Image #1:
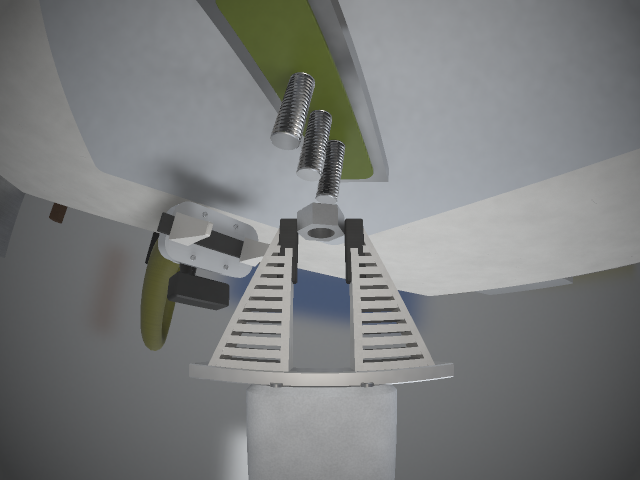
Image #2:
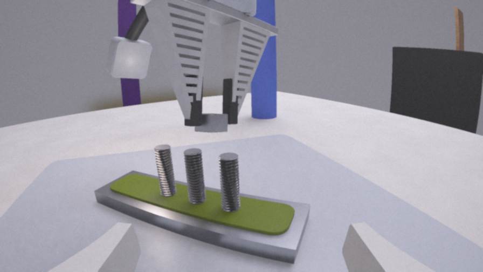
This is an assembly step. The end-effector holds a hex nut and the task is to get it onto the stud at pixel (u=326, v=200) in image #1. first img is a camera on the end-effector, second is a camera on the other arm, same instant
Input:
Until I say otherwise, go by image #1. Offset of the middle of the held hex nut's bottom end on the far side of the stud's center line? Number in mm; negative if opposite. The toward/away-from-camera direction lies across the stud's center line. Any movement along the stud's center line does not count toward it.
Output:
-13
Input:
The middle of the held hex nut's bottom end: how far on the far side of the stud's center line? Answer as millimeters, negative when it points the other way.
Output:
-13
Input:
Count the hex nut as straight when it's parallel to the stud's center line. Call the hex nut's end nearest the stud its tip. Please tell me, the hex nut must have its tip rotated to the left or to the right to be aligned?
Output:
To the right.
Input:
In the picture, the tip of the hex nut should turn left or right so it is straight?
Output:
right
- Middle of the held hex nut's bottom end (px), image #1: (321, 212)
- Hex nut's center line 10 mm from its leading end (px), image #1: (321, 232)
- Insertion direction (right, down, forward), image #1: [0.16, -0.94, 0.29]
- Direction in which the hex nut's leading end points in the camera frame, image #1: [0.00, -0.93, 0.36]
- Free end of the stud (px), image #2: (228, 155)
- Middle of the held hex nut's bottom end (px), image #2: (211, 130)
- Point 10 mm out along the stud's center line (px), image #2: (227, 139)
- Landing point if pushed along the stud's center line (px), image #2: (212, 151)
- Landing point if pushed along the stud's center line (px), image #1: (325, 188)
